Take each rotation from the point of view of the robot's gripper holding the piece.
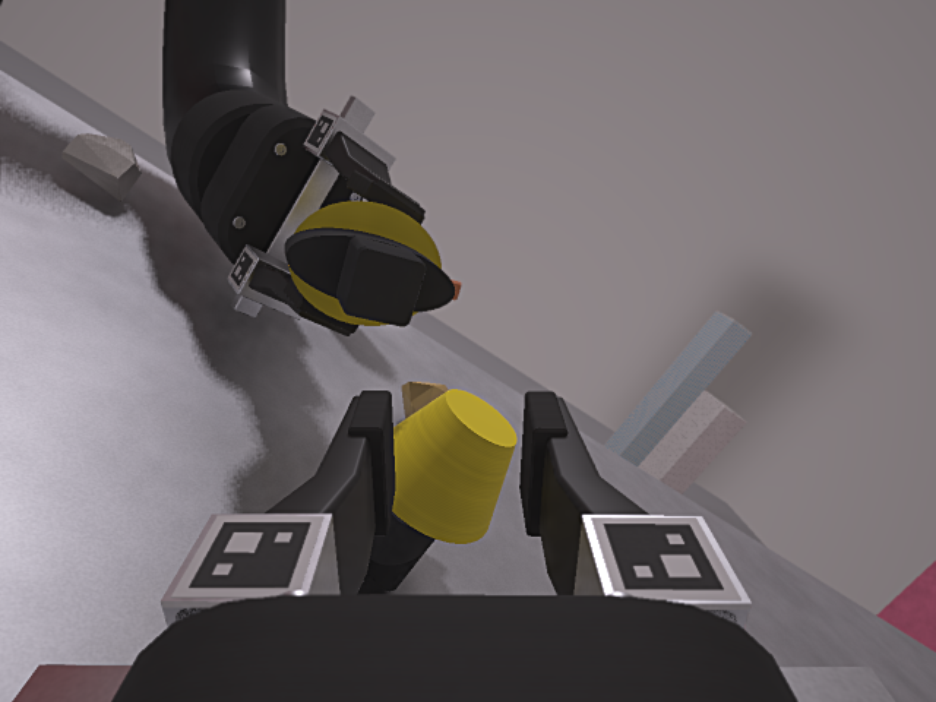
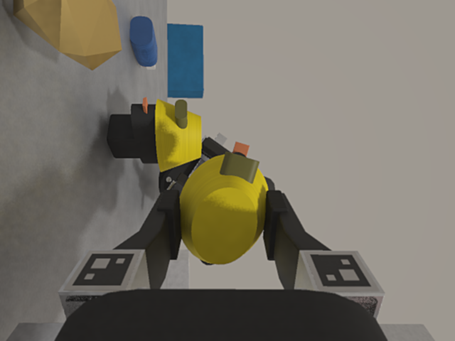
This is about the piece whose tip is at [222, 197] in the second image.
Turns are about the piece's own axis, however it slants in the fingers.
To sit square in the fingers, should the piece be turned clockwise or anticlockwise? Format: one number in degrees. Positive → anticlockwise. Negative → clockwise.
16.3
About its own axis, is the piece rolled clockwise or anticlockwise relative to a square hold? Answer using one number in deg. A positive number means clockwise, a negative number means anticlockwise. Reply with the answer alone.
16.3
